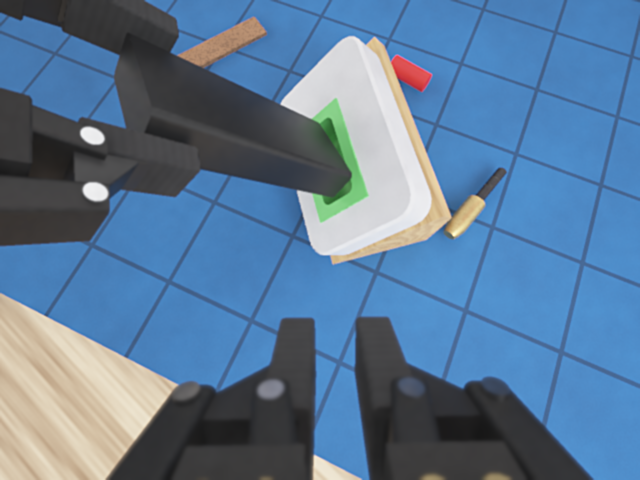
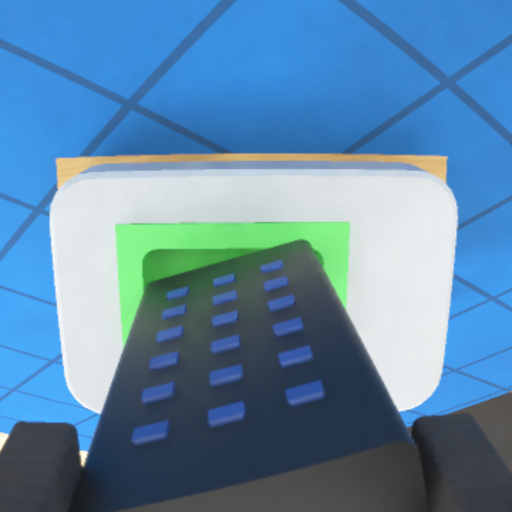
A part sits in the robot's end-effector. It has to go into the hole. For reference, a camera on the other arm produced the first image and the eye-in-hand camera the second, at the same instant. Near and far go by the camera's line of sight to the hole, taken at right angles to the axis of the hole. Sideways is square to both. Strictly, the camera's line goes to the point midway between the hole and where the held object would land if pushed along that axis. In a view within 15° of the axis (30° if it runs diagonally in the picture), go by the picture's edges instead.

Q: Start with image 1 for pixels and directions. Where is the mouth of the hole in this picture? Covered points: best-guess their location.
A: (327, 161)

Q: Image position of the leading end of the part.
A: (324, 158)

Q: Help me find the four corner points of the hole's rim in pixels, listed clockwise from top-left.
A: (304, 135), (330, 114), (354, 190), (325, 207)

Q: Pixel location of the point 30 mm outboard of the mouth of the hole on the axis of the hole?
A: (286, 147)

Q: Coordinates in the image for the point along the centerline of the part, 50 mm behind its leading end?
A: (245, 131)

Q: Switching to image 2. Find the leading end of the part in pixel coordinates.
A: (234, 293)

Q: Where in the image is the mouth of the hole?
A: (233, 287)

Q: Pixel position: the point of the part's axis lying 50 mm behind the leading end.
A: (240, 383)

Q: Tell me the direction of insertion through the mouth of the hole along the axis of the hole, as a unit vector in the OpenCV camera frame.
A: [0.01, -0.29, 0.96]

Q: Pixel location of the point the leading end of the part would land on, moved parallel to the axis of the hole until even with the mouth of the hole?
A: (234, 289)

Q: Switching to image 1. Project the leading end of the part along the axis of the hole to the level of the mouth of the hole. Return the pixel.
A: (328, 160)

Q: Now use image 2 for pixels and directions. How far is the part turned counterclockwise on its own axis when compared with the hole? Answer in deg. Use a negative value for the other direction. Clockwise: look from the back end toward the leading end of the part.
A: 16

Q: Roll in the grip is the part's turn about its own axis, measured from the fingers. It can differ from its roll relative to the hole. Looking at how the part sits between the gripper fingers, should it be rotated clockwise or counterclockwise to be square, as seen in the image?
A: Clockwise

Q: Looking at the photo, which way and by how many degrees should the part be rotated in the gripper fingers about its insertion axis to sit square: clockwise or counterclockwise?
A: clockwise, 16°

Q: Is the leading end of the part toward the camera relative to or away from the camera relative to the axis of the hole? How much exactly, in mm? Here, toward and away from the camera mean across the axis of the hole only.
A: 0 mm

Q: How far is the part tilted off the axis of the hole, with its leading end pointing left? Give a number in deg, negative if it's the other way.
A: 1

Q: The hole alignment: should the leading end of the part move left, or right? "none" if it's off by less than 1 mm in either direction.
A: none

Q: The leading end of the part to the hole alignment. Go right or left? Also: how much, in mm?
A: 0 mm

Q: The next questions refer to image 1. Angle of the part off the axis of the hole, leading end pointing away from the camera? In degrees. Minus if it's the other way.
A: -1
